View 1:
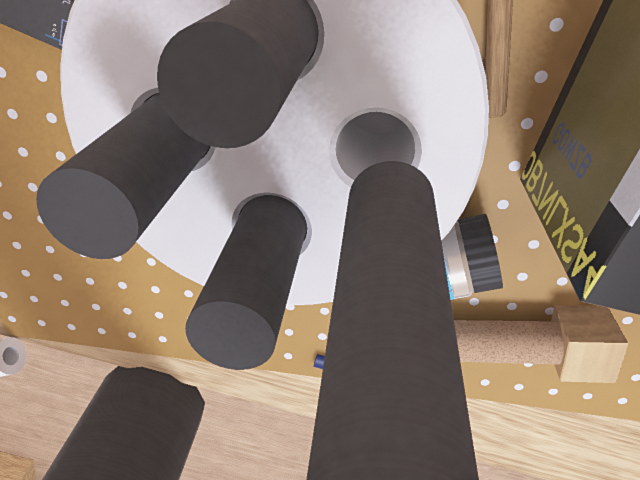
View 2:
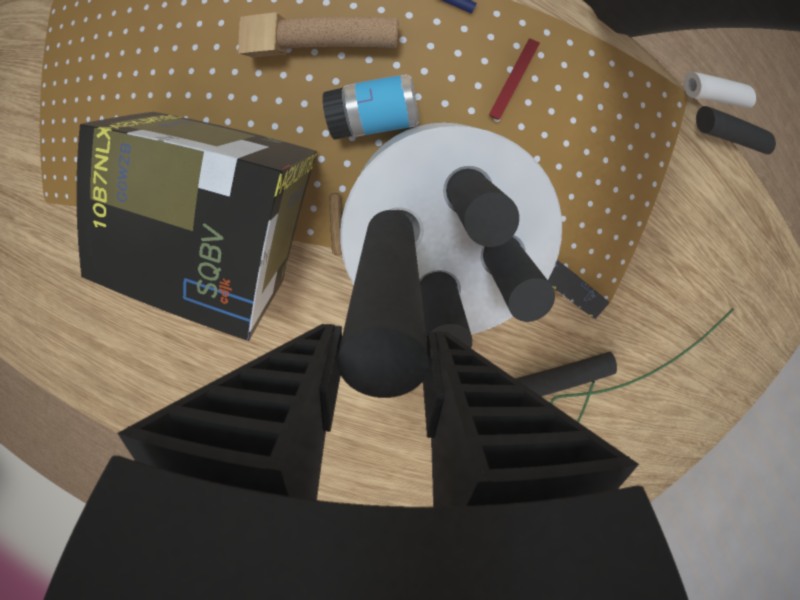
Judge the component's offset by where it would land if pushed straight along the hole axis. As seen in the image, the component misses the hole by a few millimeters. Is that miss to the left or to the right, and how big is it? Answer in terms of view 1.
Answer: To the right, 5.2 mm

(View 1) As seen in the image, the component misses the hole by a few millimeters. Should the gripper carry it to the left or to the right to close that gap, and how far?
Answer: To the left, 5.2 mm

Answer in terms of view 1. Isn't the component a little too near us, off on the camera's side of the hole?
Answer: No
